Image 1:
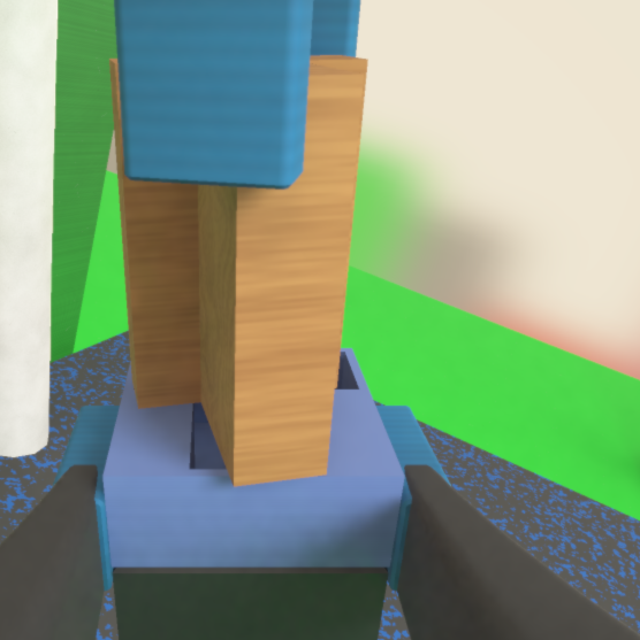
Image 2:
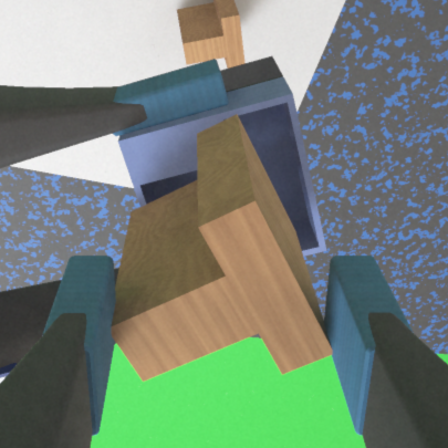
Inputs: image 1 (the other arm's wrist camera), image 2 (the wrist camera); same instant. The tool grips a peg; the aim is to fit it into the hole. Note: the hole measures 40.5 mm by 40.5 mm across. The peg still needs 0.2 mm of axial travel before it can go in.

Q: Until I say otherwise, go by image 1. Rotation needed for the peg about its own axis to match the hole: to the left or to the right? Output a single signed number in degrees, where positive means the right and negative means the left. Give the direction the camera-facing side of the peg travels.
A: -12
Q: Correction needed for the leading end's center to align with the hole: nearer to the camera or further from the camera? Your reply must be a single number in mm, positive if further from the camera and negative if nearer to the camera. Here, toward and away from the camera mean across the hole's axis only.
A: 5.9
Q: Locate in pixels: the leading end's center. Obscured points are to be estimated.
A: (250,418)
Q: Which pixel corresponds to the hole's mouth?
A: (247,401)
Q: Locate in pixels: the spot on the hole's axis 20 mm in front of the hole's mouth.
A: (250,292)
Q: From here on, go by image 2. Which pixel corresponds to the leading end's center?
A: (204,204)
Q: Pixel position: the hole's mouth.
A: (226,198)
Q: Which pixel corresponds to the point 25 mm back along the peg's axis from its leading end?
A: (206,250)
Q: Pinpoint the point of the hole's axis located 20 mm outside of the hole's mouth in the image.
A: (230,232)
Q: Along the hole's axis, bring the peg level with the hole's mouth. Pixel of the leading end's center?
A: (204,204)
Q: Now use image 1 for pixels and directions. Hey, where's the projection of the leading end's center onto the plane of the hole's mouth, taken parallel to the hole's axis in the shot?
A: (249,419)
